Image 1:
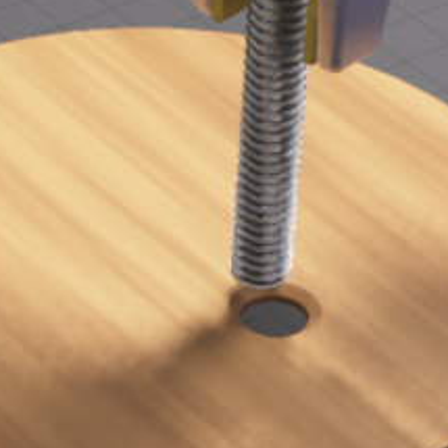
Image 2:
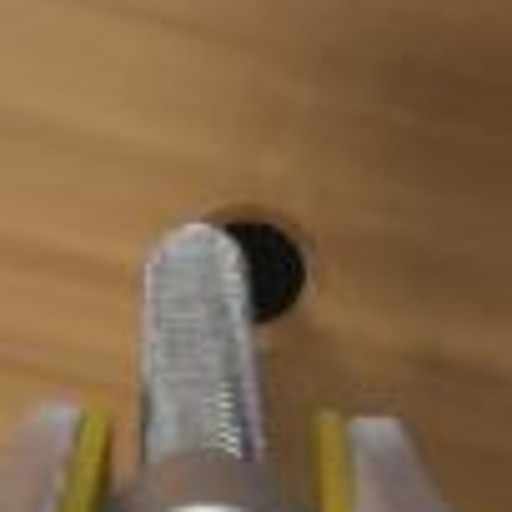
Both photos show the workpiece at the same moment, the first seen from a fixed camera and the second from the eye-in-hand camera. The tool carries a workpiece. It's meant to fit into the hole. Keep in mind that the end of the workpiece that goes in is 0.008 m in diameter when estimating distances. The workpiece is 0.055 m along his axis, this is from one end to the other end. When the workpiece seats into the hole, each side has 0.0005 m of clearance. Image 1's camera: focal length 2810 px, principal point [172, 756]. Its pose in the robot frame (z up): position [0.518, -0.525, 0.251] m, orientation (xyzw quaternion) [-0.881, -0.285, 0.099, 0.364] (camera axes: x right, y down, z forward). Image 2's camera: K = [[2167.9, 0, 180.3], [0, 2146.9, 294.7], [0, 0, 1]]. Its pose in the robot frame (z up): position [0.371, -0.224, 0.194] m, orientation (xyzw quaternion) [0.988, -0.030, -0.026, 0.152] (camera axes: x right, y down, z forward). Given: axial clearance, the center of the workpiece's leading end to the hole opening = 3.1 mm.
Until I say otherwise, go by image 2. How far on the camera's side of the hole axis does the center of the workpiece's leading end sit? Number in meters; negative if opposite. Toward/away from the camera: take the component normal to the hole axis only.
0.0013
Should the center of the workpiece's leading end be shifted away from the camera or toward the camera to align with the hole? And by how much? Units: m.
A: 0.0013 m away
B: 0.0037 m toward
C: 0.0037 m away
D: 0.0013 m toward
A
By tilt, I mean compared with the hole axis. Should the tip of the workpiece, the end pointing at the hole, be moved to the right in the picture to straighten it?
Yes
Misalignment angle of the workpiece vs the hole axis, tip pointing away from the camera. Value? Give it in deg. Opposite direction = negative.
-3
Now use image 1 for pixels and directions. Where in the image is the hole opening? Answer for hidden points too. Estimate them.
[274, 309]
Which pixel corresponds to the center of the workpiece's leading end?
[259, 272]
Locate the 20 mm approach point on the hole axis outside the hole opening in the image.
[284, 177]
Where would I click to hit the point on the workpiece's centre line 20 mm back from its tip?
[269, 145]
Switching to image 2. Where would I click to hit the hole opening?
[248, 279]
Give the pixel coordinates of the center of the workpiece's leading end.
[196, 270]
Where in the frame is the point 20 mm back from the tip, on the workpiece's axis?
[199, 369]
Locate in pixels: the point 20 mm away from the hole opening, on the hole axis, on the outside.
[244, 363]
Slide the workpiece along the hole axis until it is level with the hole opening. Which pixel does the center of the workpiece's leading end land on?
[198, 259]
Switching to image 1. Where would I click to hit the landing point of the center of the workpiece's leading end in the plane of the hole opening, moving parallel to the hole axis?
[258, 291]
